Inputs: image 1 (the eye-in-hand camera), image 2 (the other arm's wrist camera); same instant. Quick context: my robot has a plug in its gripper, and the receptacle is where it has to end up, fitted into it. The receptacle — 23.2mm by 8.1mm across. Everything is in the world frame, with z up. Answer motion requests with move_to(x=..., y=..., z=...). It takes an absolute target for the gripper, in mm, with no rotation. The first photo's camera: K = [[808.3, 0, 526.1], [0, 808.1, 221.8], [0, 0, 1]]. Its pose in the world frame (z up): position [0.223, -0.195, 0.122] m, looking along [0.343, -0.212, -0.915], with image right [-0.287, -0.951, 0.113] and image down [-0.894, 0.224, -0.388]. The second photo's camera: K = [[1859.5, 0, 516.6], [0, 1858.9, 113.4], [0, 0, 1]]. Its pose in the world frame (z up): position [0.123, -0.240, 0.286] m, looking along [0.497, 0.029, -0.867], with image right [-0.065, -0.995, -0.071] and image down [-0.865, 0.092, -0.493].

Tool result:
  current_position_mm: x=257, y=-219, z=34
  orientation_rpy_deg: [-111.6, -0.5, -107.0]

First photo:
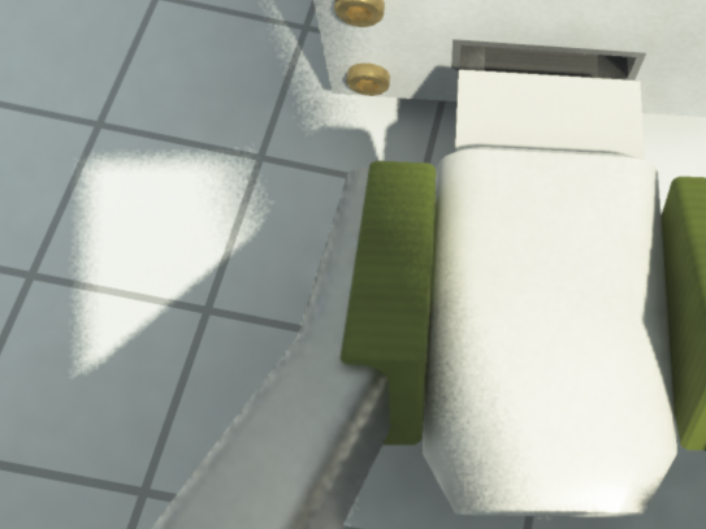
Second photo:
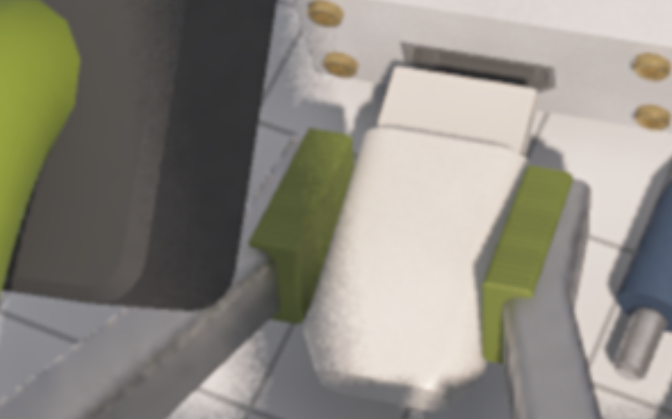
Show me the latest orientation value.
[-111.6, -0.5, -107.0]

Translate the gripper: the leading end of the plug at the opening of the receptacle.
move_to(x=262, y=-221, z=31)
